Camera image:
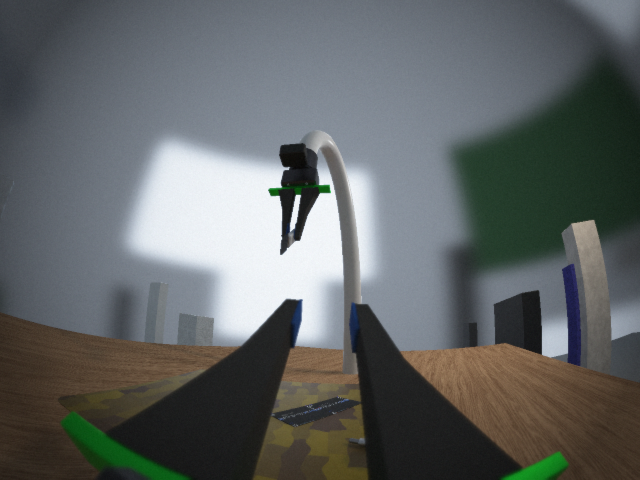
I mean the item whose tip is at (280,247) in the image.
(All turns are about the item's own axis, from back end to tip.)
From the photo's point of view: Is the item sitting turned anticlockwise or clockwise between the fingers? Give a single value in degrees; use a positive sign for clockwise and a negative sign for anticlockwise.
11

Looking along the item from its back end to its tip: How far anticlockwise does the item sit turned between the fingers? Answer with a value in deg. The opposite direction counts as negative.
11
